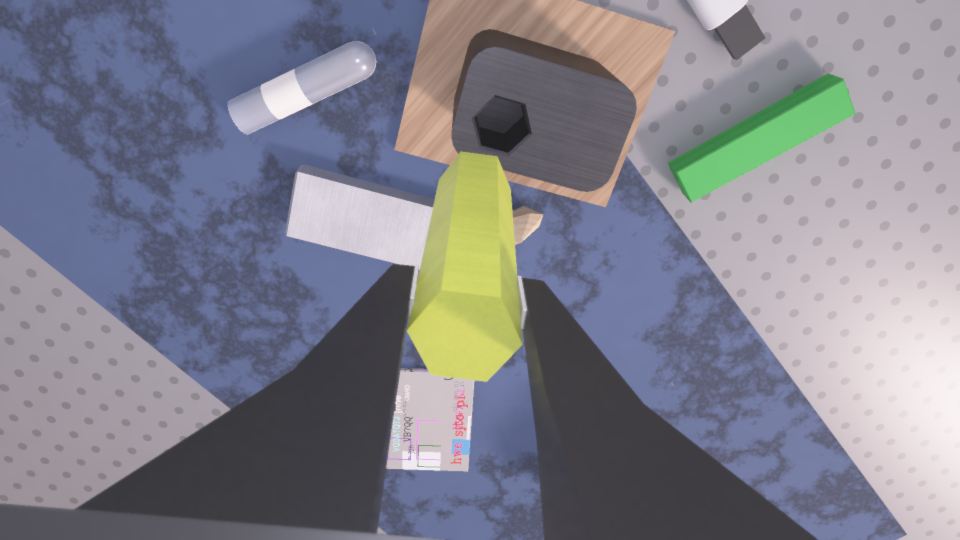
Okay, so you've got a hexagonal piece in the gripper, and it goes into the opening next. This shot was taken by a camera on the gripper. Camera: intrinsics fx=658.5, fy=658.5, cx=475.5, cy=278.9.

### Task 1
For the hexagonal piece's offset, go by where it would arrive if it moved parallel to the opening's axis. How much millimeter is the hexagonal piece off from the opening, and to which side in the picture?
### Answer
10.5 mm to the left
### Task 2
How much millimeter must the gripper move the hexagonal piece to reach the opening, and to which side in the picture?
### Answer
10.5 mm to the right
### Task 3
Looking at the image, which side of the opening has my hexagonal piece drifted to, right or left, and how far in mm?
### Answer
Left, 10.5 mm
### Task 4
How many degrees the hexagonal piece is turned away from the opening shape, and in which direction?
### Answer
9° counterclockwise
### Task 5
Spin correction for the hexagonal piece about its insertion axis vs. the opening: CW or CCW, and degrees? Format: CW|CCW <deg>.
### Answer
CW 9
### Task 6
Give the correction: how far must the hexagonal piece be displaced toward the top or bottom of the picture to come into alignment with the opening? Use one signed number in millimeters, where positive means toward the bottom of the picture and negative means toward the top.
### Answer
-2.6 mm
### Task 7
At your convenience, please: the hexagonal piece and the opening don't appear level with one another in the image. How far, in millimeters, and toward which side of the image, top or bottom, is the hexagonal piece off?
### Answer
Toward the bottom, 2.6 mm
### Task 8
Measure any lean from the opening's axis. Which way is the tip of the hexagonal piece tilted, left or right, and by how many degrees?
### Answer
Right, 2 degrees
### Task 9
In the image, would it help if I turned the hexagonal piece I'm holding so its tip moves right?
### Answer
No
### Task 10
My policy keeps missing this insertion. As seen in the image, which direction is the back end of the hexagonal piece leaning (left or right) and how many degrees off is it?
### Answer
Left, 2 degrees
